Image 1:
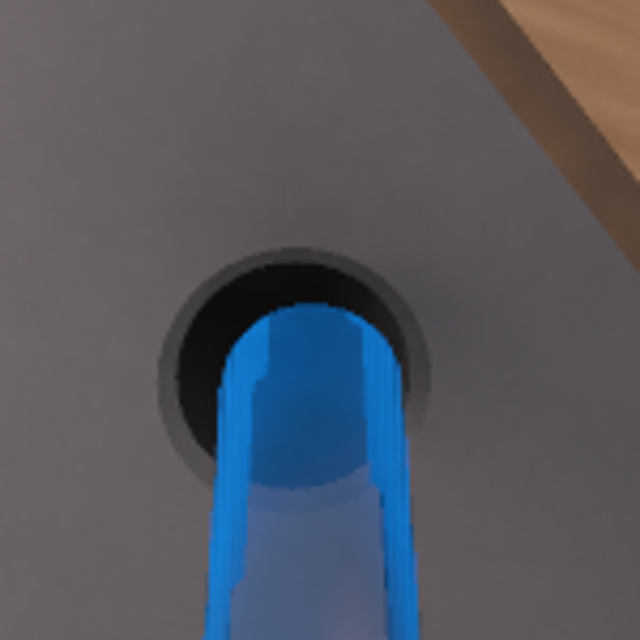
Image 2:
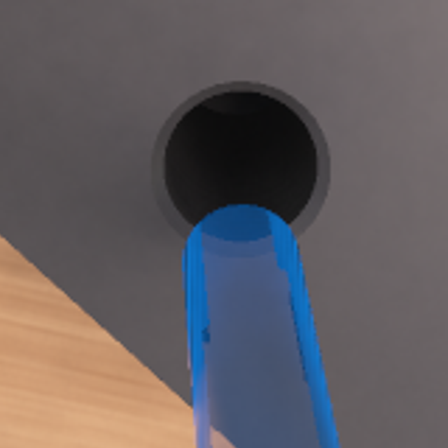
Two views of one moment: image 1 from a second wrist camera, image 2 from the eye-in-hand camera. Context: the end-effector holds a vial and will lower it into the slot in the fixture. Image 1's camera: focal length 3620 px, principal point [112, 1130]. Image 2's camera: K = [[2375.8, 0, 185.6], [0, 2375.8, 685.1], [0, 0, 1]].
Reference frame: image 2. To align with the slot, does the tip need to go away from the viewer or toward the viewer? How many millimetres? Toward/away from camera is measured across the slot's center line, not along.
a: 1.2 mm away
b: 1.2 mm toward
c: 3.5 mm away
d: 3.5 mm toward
d
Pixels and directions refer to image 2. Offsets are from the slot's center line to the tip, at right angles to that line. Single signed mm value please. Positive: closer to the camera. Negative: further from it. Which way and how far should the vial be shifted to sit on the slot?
3.5
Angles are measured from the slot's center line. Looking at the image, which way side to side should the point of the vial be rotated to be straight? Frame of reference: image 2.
Right
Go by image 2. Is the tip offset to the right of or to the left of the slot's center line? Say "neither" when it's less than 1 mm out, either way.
neither
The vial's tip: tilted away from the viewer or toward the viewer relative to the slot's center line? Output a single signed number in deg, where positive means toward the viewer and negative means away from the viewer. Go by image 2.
0
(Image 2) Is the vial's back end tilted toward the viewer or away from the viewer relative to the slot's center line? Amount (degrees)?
0°
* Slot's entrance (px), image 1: [293, 383]
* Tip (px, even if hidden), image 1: [311, 388]
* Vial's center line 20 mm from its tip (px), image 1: [311, 520]
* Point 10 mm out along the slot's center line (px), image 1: [299, 441]
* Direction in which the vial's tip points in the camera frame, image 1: [0.05, -0.49, 0.87]
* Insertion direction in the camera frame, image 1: [0.01, -0.49, 0.87]
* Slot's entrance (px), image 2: [240, 171]
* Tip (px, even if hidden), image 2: [240, 258]
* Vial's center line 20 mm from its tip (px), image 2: [253, 347]
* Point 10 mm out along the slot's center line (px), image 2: [241, 208]
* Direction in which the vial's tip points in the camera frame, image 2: [-0.03, -0.48, 0.87]
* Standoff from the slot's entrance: 11.8 mm
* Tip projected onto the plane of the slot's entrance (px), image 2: [239, 211]
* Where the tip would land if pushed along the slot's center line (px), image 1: [303, 321]
